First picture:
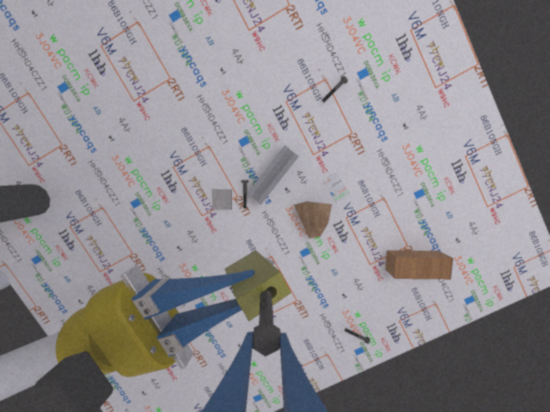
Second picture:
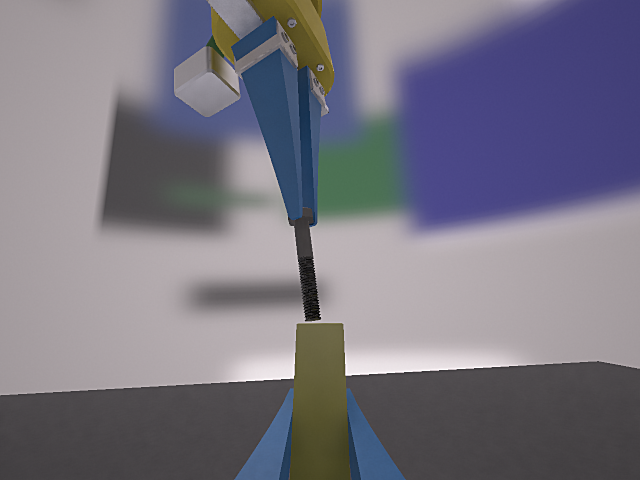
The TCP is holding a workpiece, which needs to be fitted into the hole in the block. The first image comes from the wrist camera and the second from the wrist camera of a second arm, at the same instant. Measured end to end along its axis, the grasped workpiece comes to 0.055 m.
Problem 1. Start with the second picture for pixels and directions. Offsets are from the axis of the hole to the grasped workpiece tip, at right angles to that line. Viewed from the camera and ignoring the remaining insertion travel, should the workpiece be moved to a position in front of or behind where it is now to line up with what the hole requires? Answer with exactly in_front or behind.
behind
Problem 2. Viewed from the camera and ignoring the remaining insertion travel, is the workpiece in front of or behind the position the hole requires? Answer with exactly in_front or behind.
in_front
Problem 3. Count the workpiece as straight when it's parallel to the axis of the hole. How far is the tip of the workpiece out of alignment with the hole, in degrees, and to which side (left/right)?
8 degrees, right
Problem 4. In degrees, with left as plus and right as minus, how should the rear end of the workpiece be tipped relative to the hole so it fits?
-8°
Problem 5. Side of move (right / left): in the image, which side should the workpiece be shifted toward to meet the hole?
Right
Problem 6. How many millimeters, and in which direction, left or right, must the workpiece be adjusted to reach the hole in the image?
3.1 mm, right
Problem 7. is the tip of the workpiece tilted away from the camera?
yes
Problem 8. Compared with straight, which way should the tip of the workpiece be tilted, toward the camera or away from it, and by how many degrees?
Toward the camera, 13°
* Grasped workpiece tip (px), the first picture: (265, 295)
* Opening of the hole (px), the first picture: (270, 292)
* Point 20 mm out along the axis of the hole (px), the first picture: (280, 304)
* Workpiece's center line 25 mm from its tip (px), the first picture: (266, 312)
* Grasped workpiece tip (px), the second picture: (313, 320)
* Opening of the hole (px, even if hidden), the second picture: (319, 337)
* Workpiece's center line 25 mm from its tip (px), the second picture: (306, 267)
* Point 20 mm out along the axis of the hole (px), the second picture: (319, 295)
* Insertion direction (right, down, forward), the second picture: [0.00, 0.84, -0.54]
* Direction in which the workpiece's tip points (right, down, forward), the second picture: [0.13, 0.93, -0.33]
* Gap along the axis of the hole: 6.4 mm
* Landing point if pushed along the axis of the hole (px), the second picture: (312, 334)
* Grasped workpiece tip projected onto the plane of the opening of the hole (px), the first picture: (263, 292)
